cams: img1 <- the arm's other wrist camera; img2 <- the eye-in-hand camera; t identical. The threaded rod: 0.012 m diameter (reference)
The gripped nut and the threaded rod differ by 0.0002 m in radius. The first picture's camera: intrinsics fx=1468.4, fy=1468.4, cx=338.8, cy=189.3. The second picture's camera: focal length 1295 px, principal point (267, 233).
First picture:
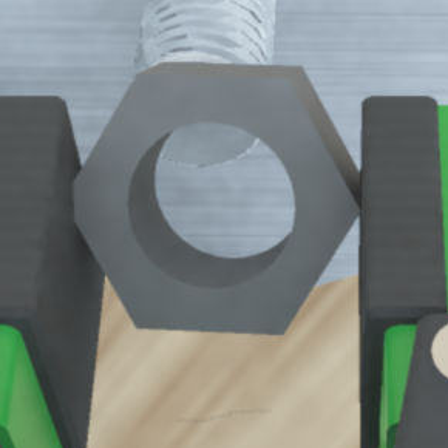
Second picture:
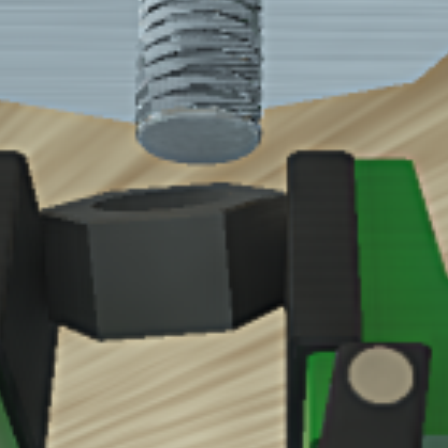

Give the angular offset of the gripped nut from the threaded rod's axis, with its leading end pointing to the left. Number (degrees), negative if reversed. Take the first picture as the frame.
-8

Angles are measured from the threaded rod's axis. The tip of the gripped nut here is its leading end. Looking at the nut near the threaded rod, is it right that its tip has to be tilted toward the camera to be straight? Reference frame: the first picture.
Yes

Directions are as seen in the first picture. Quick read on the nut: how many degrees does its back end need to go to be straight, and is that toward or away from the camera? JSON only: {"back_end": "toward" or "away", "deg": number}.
{"back_end": "away", "deg": 29}

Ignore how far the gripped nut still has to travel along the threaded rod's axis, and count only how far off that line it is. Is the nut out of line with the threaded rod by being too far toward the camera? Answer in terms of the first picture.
No

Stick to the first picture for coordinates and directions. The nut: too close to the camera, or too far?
Too far
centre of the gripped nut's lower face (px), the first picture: (231, 182)
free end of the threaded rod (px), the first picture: (197, 115)
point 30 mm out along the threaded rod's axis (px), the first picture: (164, 382)
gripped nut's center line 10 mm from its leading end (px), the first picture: (211, 205)
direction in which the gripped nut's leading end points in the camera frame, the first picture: [0.07, -0.18, 0.98]
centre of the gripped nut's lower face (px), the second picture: (161, 199)
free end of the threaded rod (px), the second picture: (198, 141)
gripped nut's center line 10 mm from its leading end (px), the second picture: (171, 308)
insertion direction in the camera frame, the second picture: [0.00, -0.94, 0.35]
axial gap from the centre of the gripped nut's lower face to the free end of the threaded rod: 6.5 mm
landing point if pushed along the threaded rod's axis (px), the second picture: (163, 133)
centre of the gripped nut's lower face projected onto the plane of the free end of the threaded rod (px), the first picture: (235, 132)

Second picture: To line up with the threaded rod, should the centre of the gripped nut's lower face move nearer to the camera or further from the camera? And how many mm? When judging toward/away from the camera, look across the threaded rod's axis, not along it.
1.6 mm further

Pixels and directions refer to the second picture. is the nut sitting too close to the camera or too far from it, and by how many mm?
too close to the camera, 1.6 mm
